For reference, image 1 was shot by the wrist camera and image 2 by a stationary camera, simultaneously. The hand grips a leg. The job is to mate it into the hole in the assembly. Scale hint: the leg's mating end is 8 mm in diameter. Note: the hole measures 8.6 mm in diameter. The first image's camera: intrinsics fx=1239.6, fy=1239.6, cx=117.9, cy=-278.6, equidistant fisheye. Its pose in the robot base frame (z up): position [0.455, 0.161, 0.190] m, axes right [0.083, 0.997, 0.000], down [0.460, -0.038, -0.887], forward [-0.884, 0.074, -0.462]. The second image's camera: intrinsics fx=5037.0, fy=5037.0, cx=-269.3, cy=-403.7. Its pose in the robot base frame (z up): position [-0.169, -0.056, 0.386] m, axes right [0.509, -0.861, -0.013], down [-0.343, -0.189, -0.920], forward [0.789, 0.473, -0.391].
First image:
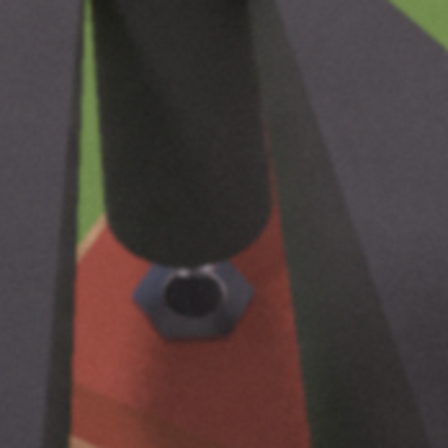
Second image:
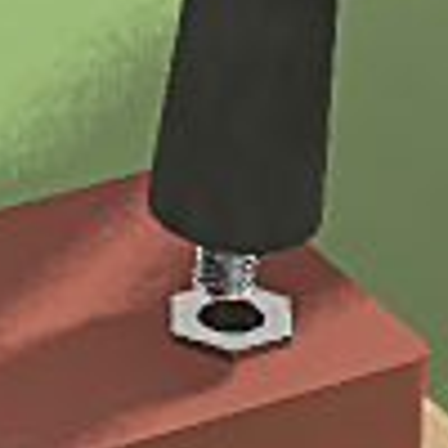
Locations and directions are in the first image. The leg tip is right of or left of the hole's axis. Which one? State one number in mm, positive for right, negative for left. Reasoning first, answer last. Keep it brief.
Lower end at (193, 256), hole at (193, 292)
Gap along the axis ≈ 5.7 mm
Pushed straight in, it lands at (191, 280)
Its miss has a component of 2.5 px left
Scale that way ≈ 7.0 px/mm
Offset = 2.5 / 7.0 = 0.4 mm
Final answer: -0.4

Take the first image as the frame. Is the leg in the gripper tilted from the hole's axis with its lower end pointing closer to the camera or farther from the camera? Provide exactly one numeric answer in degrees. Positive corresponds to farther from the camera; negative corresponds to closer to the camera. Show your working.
If it were straight, the leg would be seen about 38° from end-on
It's seen about 38° from end-on
Its top leans 38 - 38 = 0°
Final answer: 0

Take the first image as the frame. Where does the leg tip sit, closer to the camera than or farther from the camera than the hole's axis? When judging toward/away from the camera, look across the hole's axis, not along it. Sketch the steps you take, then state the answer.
The first image: lower end at (193, 256), hole at (193, 292)
The second image: lower end at (224, 284), hole at (231, 315)
Let g be the gap along the axis, d the offset away from the first image's camera, and s the offset to the right in the first image
s ≈ -0.4 mm
In the first image it looks 5.2 mm out along the axis: 0.59 g + 0.81 d = 5.2
In the second image it looks 3.8 mm out along the axis: 0.86 g - 0.42 d + 0.29 s = 3.8
Solving: g = 5.7 mm, d = 2.3 mm
Final answer: Farther
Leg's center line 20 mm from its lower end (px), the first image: (185, 164)
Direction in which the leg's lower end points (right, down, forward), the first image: [0.09, 0.88, 0.46]
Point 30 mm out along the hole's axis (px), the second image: (237, 112)
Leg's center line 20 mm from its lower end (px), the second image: (241, 153)
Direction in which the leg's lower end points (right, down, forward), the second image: [-0.06, 0.90, 0.44]
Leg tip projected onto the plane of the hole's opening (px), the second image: (223, 323)

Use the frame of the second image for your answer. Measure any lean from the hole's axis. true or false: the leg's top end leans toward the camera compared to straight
true
